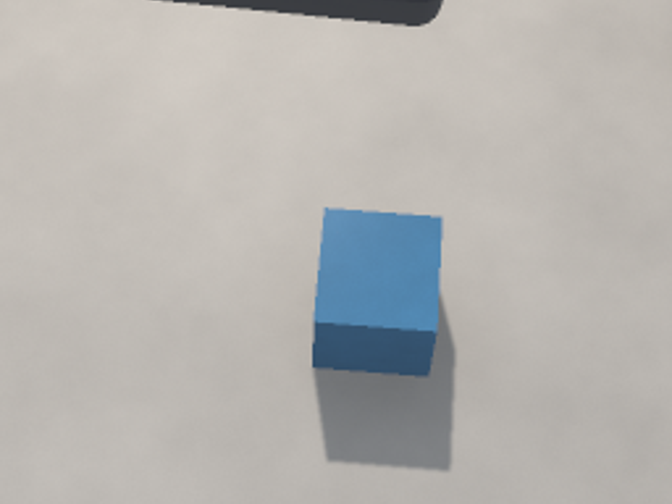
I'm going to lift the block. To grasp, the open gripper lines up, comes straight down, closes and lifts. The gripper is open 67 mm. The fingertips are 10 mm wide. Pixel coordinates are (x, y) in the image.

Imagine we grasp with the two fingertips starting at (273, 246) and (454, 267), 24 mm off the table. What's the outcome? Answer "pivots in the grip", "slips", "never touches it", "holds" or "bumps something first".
holds
